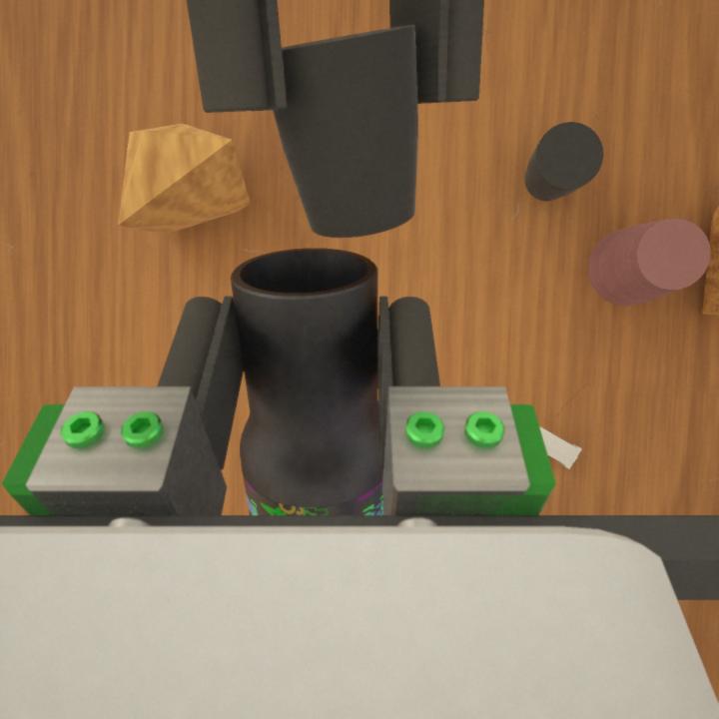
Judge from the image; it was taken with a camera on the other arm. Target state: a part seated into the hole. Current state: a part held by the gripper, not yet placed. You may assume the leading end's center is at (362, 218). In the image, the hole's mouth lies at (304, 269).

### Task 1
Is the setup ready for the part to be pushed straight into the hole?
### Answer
Not yet. Swing the part's back end 8° right and 3° farther from the camera, pivoting on its leading end. Shift the part 0.0114 m left and 0.0042 m closer to the camera. Then push it straight in.
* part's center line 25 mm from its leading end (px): (340, 71)
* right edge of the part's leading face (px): (414, 209)
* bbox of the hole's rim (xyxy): [239, 249, 368, 293]
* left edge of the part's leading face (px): (310, 226)
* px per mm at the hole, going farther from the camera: 1.7
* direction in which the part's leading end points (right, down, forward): [0.15, 0.83, 0.54]
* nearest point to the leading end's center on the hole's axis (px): (301, 225)
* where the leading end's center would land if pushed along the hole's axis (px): (363, 260)
